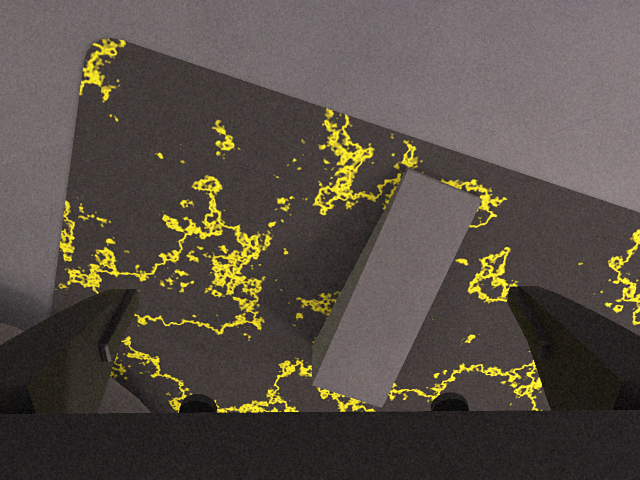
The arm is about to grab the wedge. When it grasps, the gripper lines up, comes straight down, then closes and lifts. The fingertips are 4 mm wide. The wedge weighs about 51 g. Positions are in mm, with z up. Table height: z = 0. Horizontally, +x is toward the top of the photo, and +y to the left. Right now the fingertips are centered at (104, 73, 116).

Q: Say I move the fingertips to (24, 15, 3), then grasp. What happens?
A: A finger hits the wedge on the way in.

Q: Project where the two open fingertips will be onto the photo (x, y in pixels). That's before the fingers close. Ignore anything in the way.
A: (356, 304) and (531, 302)

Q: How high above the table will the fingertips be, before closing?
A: 3 mm

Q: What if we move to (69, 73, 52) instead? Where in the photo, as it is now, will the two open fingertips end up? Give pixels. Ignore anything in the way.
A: (206, 277) and (438, 275)

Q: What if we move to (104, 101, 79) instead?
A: (75, 222) and (367, 220)
